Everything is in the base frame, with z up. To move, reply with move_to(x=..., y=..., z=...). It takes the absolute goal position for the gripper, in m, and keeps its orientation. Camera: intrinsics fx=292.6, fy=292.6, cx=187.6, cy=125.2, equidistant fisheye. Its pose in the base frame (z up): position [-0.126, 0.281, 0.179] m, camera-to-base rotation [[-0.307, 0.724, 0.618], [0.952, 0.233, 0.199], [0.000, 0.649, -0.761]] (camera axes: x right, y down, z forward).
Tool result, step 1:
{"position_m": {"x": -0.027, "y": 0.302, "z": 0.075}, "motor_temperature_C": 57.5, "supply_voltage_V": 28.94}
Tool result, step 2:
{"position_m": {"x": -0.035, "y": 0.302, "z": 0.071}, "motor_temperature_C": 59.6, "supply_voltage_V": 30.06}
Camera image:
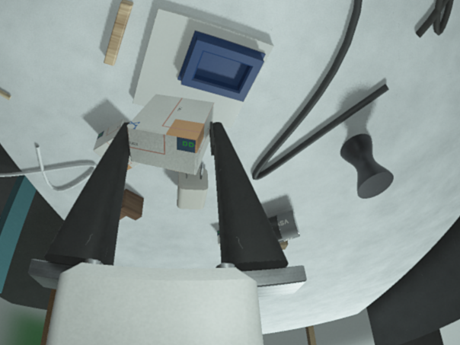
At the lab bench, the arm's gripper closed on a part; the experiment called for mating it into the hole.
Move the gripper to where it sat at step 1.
move_to(x=-0.027, y=0.302, z=0.075)

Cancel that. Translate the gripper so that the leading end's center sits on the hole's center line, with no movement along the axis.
move_to(x=-0.042, y=0.325, z=0.071)
